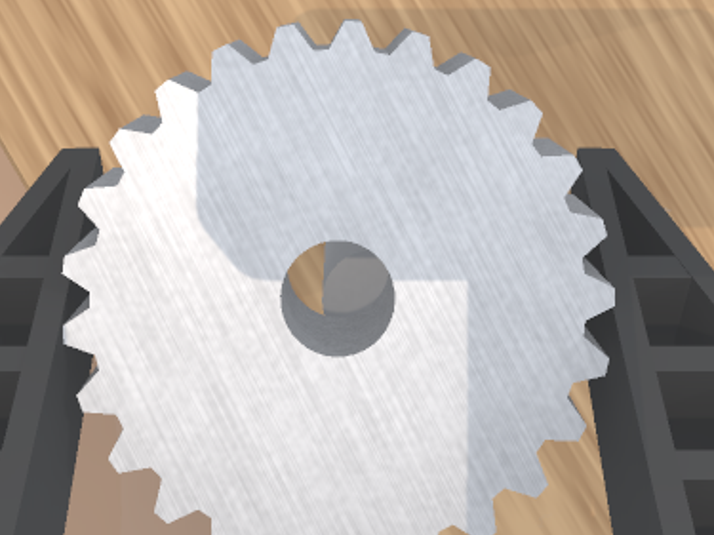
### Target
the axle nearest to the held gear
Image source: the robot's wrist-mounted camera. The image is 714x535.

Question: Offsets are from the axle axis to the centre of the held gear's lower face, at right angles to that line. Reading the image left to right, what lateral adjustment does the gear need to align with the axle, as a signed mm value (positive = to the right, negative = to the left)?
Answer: +3.3 mm
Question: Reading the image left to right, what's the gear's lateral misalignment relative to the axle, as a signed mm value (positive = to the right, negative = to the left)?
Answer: -3.3 mm
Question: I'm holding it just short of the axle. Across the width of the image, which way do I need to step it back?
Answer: To the right.
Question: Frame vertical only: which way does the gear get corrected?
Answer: Toward the bottom
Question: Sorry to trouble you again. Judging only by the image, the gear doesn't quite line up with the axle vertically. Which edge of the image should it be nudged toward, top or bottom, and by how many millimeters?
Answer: Bottom, 4.1 mm
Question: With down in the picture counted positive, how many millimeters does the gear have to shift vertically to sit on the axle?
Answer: 4.1 mm
